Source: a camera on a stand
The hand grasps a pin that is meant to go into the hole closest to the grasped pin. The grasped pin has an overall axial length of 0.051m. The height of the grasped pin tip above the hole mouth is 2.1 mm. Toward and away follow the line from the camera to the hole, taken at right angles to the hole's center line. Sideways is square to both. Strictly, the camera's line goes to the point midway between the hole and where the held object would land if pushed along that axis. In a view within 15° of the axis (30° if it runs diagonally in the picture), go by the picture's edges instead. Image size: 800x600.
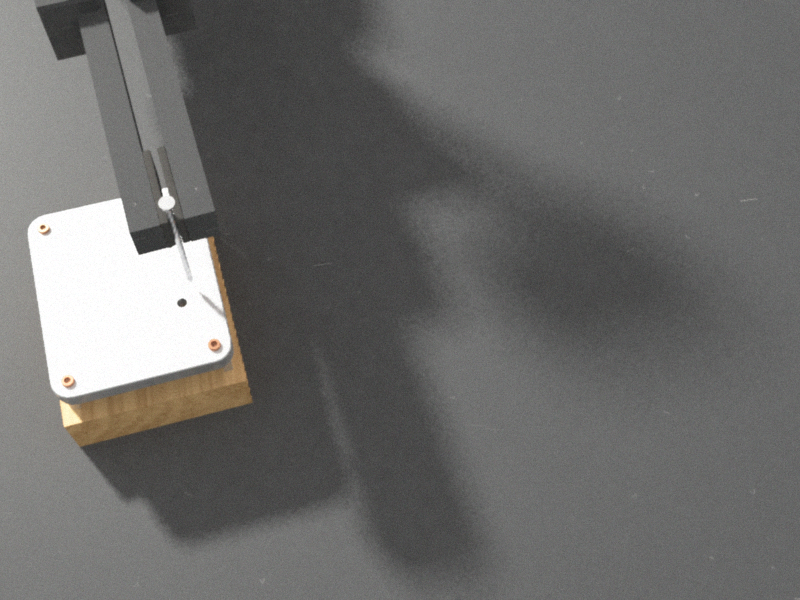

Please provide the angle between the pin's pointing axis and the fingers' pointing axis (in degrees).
92
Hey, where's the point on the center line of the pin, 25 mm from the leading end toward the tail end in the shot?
(180, 246)
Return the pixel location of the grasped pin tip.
(191, 282)
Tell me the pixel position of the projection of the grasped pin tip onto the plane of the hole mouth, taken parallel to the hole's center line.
(192, 285)
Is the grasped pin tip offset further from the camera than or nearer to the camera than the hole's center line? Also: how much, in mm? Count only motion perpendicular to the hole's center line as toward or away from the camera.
4.7 mm further
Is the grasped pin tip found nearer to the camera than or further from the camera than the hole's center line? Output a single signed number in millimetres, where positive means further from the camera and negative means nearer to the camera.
4.7
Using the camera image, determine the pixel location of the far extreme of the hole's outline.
(180, 298)
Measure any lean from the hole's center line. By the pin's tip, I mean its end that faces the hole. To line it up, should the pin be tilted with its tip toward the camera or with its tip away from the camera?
Tilt it 2° with its tip toward the camera.
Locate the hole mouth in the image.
(182, 302)
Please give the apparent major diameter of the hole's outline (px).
11
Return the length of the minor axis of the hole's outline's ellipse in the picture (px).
9
